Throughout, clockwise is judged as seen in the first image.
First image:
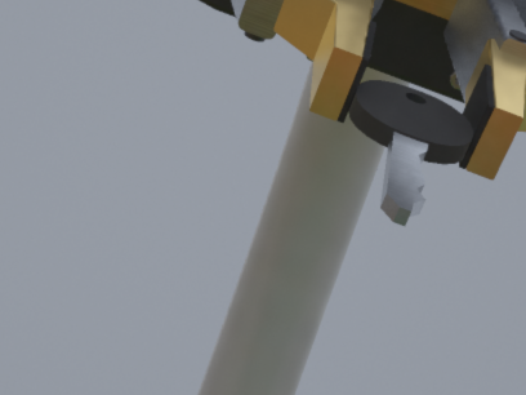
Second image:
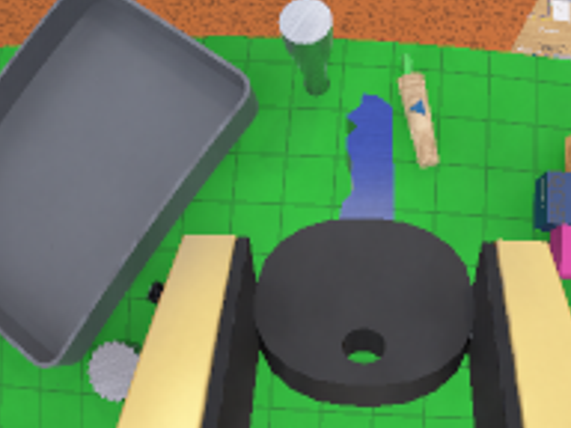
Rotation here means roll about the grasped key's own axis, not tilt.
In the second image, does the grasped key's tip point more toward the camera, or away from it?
Away
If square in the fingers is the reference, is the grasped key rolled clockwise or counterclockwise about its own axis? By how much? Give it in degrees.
Counterclockwise, 0.6°
